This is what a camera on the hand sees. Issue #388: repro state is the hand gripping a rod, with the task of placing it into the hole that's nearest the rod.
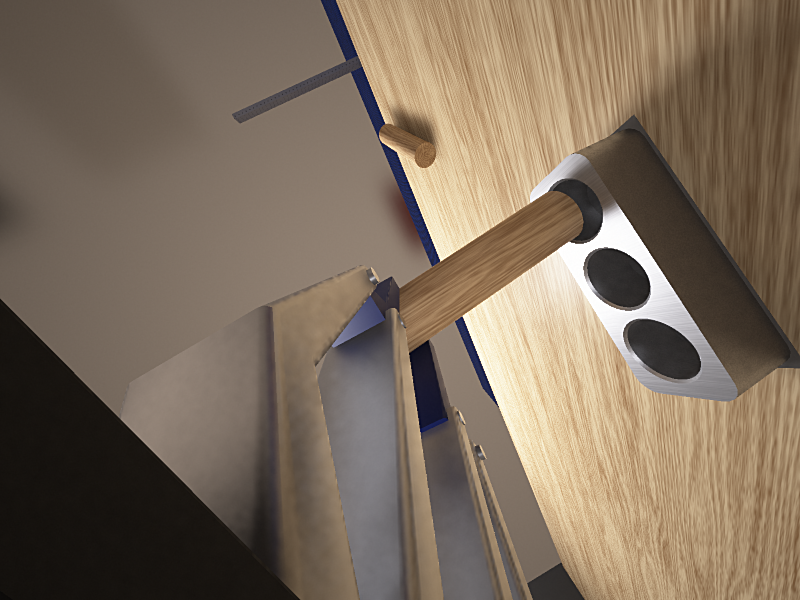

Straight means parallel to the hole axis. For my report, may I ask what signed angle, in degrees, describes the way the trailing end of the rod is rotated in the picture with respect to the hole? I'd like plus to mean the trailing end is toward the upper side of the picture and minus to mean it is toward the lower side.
-6°
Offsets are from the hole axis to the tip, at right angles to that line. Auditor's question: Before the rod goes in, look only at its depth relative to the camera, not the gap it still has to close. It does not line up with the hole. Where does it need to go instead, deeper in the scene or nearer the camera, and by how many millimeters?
Nearer the camera, 4.2 mm
